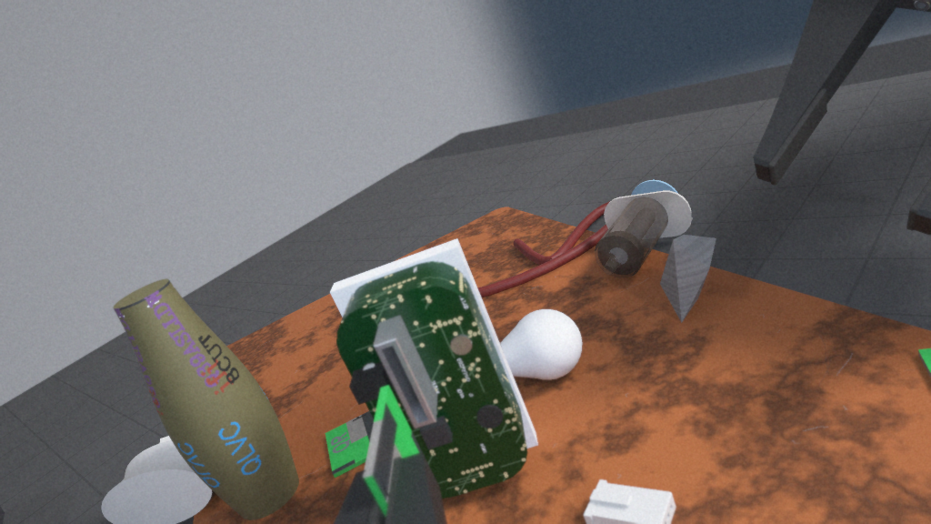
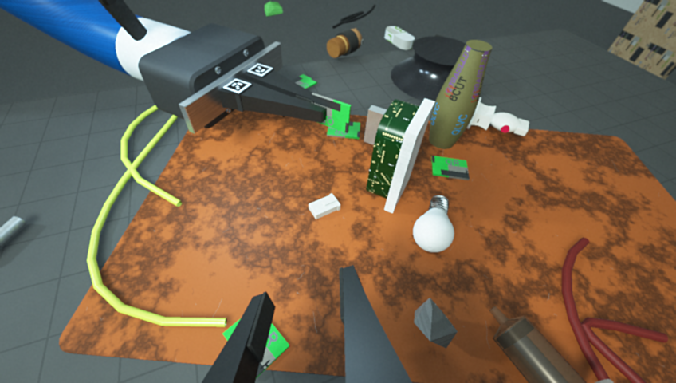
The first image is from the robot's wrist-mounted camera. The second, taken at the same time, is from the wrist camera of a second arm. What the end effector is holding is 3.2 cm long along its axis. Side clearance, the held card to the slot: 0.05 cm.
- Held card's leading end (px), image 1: [403, 424]
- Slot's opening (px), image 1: [405, 385]
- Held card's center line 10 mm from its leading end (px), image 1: [400, 450]
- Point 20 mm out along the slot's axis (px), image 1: [399, 431]
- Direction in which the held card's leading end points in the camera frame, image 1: [-0.01, -0.39, 0.92]
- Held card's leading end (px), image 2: [349, 119]
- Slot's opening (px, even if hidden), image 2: [367, 123]
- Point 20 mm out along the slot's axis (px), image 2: [343, 115]
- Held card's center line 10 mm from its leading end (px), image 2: [337, 115]
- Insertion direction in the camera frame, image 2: [0.89, 0.37, -0.26]
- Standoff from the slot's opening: 14.7 mm
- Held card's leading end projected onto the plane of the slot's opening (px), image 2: [367, 125]
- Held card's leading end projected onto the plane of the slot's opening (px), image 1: [408, 391]
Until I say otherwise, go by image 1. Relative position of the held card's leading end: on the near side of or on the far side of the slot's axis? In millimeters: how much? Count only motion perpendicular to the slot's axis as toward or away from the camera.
1.7 mm to the far side
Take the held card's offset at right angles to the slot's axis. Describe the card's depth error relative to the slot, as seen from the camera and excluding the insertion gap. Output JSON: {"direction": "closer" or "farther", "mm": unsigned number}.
{"direction": "farther", "mm": 1.7}
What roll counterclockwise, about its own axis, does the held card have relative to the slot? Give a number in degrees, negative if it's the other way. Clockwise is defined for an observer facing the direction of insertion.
0
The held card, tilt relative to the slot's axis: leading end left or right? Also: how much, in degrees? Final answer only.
0 deg
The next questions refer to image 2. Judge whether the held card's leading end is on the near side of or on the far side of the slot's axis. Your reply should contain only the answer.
Far side
